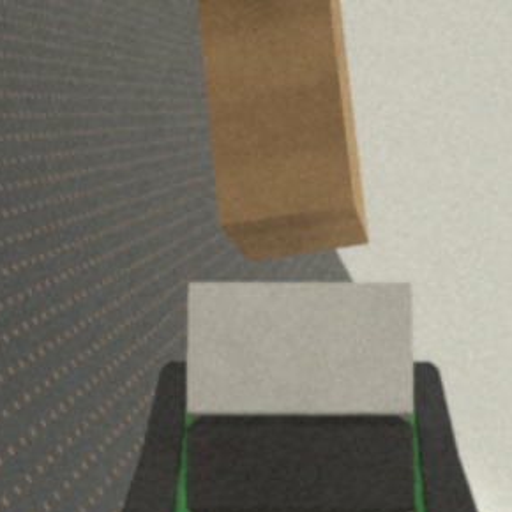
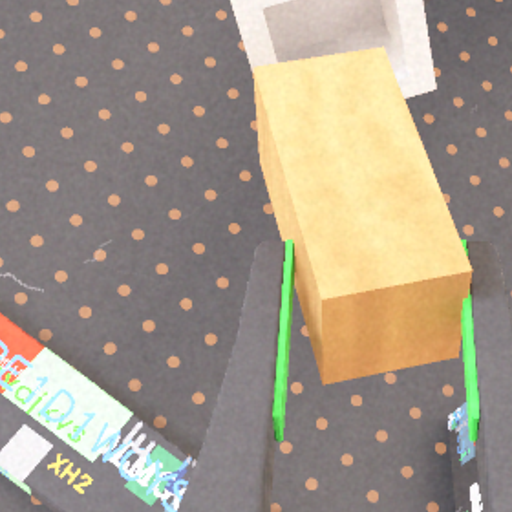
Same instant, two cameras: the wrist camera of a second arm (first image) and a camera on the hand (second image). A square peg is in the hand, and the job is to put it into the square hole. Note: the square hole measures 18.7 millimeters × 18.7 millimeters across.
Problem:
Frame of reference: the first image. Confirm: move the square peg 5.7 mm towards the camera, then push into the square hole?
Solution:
No. Swing the square peg's rear end 6° right, pivoting on its tip. Twist it 10° counterclockwise, as seen from its rear end. Then make that move, and guide it straight in.
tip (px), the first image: (298, 235)
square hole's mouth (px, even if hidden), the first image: (300, 309)
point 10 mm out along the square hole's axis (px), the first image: (300, 235)
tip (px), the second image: (319, 106)
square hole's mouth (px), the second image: (339, 44)
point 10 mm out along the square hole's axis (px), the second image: (355, 84)
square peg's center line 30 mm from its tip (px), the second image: (374, 271)
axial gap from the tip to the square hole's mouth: 11.9 mm
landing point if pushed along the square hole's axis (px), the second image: (301, 56)
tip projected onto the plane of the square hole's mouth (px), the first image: (298, 319)

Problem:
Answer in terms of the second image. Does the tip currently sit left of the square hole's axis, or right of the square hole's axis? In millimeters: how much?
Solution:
left, 5.7 mm

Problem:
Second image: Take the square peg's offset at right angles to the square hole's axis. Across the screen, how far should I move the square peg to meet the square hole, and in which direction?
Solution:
5.7 mm to the right

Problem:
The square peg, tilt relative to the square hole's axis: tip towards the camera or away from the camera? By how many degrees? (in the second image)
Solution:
towards, 6°

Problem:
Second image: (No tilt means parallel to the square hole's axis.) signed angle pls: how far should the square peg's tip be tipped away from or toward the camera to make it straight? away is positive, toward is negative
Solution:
+6°
